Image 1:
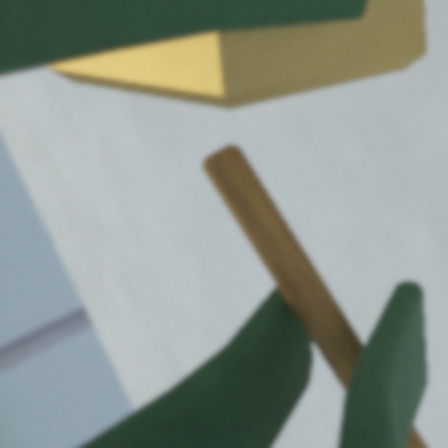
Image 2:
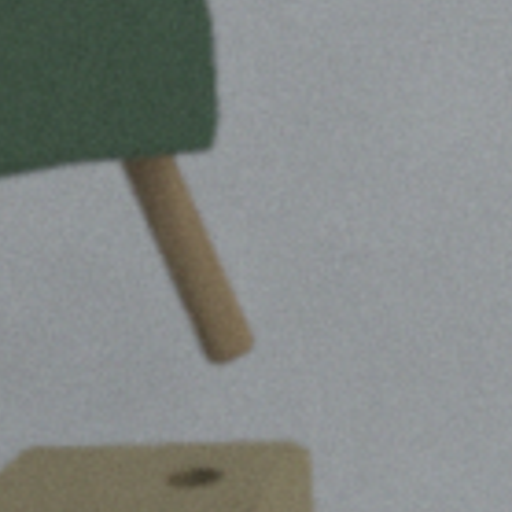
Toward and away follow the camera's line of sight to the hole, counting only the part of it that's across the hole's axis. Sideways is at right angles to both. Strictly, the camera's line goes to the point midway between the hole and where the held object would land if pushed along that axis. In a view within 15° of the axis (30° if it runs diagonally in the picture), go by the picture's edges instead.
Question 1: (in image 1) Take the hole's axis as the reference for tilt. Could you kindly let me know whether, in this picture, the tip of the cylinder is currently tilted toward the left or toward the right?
The tip is tilted toward the left.

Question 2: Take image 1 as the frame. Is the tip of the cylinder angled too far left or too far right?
Too far left

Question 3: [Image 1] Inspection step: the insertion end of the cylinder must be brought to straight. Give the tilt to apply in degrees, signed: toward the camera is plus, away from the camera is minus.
13°

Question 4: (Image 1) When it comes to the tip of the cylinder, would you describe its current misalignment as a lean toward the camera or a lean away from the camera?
Away

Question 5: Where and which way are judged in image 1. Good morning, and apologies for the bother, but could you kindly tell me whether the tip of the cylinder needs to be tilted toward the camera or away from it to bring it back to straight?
Toward

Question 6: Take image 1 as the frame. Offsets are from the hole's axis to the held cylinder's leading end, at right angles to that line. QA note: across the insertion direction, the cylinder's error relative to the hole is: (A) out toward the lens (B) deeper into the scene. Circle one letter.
B

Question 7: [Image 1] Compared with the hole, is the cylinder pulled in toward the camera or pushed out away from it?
Pushed out

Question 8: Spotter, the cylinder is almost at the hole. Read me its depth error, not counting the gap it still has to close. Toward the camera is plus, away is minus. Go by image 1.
-4.6 mm
